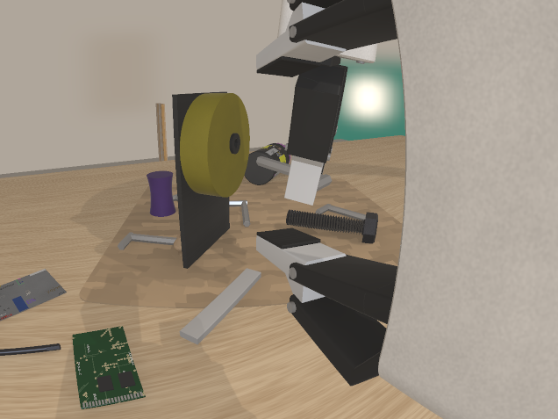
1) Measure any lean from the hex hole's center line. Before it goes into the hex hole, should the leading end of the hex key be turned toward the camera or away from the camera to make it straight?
toward
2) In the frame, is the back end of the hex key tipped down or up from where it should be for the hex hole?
down
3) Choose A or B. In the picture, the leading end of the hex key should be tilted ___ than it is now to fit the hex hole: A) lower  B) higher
A
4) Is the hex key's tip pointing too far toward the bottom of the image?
No
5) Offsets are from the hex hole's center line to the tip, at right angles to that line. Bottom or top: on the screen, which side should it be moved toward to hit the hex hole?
top
